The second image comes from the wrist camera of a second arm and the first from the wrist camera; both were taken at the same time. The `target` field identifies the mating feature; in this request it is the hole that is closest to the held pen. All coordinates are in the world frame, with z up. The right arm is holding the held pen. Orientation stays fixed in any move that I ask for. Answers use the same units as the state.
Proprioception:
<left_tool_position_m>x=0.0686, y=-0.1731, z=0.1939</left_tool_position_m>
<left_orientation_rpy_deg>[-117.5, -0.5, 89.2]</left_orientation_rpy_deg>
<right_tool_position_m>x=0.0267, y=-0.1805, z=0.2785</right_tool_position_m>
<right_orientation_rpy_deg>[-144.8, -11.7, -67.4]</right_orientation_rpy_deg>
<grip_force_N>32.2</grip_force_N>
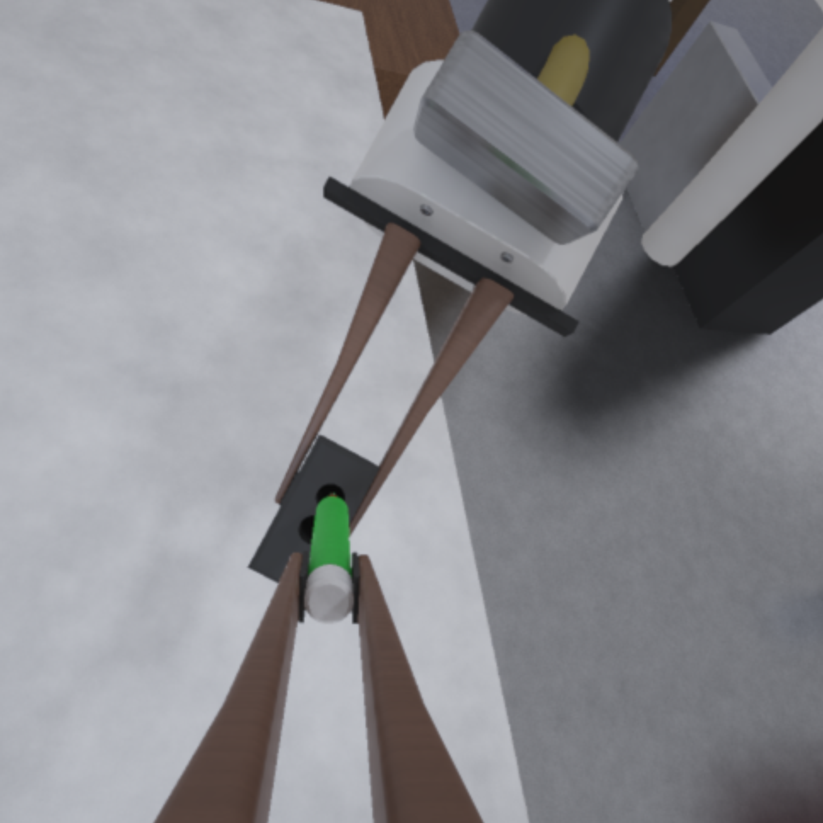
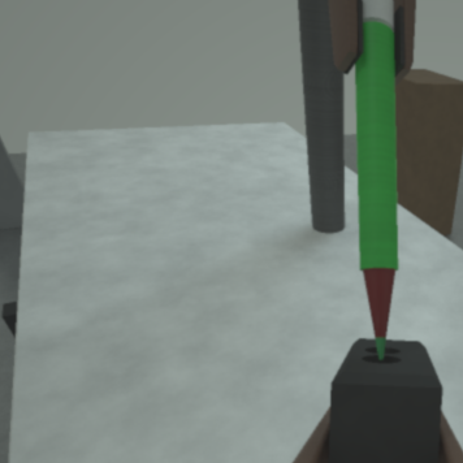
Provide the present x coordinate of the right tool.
0.0267
